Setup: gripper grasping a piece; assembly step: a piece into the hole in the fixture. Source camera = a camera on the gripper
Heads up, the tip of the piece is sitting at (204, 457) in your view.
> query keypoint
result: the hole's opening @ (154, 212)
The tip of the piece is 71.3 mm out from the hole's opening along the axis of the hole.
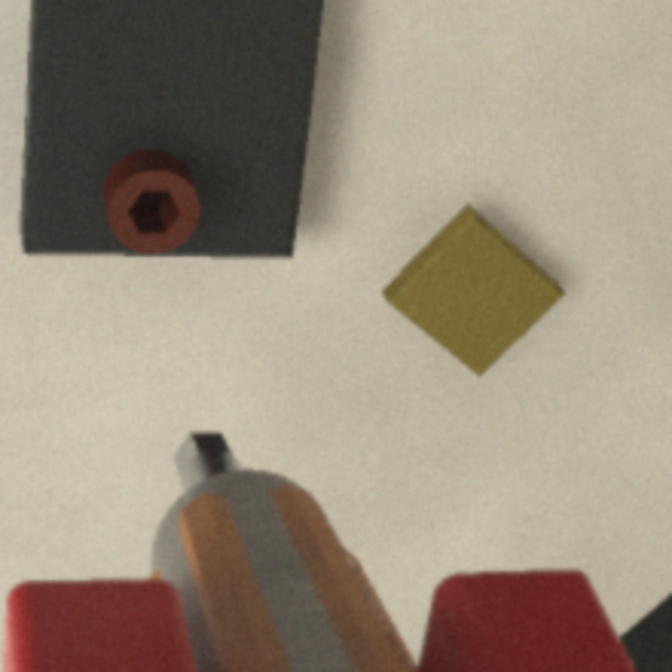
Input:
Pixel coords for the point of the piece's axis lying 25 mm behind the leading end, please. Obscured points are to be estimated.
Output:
(229, 521)
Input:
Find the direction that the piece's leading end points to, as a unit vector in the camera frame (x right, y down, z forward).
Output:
[0.03, -0.21, 0.98]
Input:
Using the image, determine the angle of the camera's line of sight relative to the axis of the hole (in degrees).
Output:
26.6
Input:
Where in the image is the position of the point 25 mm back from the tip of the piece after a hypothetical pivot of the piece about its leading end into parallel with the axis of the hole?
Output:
(236, 581)
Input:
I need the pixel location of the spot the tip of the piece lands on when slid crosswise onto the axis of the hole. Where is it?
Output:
(225, 464)
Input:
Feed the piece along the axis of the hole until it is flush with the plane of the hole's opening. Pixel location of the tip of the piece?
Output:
(137, 206)
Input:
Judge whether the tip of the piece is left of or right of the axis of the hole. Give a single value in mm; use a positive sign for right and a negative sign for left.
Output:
-2.3
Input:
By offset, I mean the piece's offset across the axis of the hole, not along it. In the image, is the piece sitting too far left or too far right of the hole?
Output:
Left
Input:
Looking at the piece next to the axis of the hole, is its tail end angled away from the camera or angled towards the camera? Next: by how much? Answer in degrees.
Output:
17.2° towards
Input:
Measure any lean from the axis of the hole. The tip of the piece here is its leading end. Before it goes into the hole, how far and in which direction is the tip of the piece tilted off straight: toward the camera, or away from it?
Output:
17.2° away from the camera
